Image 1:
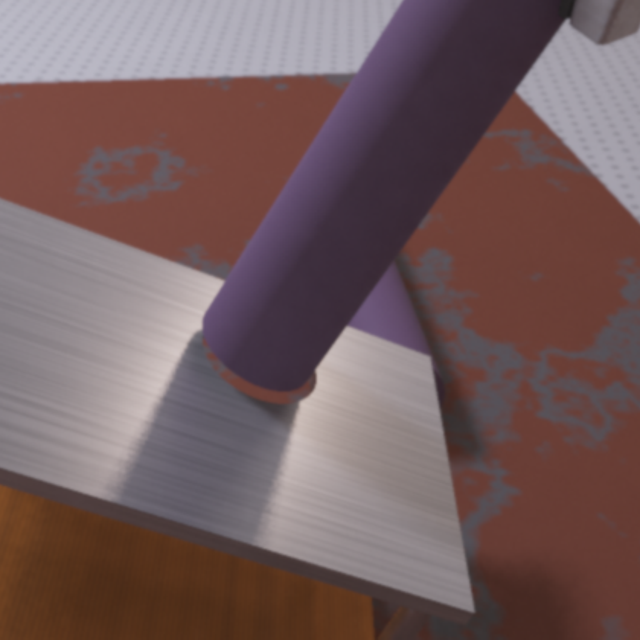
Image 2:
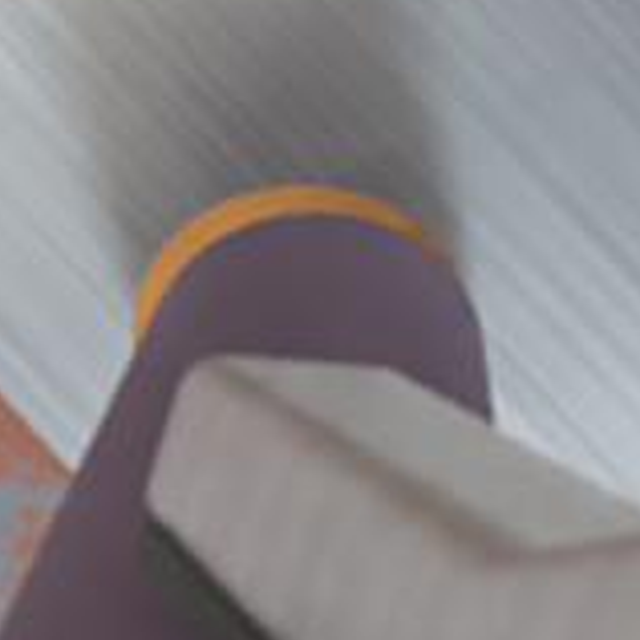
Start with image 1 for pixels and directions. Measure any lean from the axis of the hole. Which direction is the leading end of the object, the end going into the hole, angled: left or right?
left
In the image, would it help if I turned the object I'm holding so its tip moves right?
Yes
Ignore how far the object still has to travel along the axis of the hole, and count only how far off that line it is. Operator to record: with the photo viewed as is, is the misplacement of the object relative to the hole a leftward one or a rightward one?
Leftward
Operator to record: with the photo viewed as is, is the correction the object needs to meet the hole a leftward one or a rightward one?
Rightward
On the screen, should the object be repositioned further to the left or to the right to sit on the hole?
It should be repositioned further to the right.
